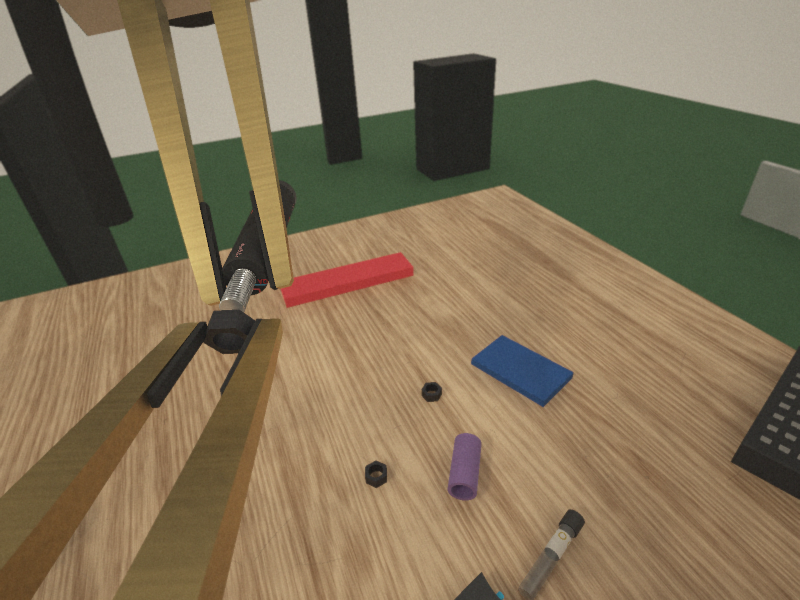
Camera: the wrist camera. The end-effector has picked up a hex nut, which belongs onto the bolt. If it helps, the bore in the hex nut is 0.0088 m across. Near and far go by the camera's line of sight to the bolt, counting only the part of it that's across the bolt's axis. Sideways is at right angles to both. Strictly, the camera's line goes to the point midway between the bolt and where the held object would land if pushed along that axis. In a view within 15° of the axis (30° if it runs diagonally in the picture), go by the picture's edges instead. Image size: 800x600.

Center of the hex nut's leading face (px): (233, 322)
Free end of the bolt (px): (231, 308)
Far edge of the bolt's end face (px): (228, 317)
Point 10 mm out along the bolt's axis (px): (223, 328)
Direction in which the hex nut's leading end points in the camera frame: [-0.05, -0.78, 0.63]
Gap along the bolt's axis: 8.0 mm
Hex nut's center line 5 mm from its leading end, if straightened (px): (228, 333)
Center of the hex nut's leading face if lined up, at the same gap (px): (224, 324)
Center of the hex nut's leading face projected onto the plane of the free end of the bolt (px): (239, 306)

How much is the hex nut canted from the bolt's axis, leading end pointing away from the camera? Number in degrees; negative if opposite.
-14

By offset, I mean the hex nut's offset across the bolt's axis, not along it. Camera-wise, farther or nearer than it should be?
Nearer

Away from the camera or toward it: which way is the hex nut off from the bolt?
toward

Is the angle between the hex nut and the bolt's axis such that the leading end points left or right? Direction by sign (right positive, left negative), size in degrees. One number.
-8

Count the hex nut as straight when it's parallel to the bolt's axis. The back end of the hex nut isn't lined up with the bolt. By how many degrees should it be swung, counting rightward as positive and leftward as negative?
-8°

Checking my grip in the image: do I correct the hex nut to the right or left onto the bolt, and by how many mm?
Left, 1.9 mm

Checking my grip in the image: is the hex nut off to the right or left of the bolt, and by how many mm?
Right, 1.9 mm
